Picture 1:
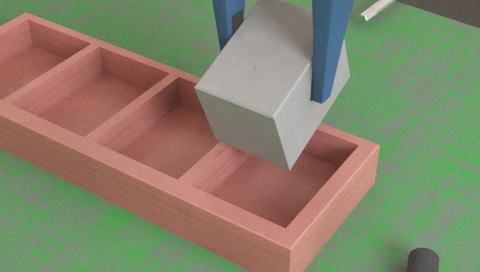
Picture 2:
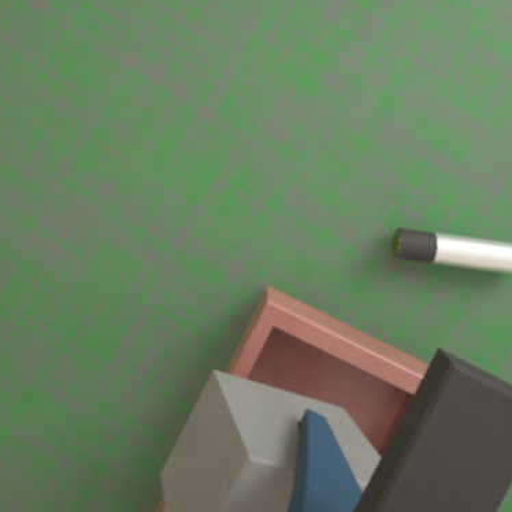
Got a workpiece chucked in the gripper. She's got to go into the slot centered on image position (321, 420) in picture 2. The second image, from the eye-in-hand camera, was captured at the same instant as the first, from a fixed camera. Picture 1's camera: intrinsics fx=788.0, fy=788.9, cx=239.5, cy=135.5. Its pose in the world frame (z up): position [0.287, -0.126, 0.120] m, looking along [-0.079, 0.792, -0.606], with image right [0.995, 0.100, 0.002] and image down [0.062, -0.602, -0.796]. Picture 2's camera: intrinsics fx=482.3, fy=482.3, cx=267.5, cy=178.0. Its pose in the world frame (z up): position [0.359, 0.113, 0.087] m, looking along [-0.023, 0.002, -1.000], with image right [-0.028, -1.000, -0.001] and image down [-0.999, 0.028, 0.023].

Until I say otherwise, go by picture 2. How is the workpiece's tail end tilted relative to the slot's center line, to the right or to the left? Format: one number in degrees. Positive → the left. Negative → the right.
-18.6
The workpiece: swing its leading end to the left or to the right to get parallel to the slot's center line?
right
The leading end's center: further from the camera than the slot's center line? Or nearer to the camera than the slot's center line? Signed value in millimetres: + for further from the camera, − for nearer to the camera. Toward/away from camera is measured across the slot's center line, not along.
-2
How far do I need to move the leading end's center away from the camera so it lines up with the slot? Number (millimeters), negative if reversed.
+2
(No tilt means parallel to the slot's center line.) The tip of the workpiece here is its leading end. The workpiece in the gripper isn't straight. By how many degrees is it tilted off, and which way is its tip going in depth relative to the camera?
11.9°, tip toward the camera
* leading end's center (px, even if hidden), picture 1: (283, 108)
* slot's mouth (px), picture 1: (276, 164)
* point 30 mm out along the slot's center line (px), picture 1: (278, 96)
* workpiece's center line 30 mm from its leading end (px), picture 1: (269, 58)
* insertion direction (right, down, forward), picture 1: [0.00, 0.80, 0.61]
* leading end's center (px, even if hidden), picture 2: (256, 437)
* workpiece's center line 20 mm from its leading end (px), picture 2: (281, 491)
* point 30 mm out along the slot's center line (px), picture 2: (334, 482)
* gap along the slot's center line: 11 mm
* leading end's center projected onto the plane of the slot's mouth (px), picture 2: (257, 418)
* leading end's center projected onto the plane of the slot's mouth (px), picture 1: (282, 131)
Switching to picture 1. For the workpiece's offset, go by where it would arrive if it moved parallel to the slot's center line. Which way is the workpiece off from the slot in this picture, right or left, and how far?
Right, 2 mm
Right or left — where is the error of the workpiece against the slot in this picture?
Right
